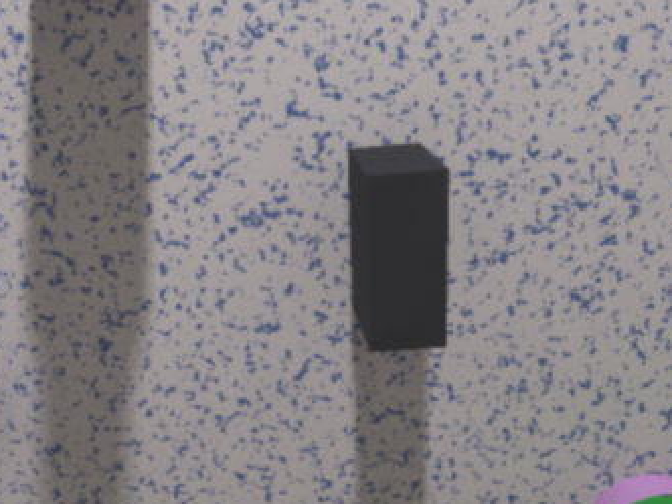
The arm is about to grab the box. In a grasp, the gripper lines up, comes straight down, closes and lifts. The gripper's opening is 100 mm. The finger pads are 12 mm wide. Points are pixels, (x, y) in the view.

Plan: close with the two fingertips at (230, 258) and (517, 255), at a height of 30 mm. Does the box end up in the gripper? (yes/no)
yes
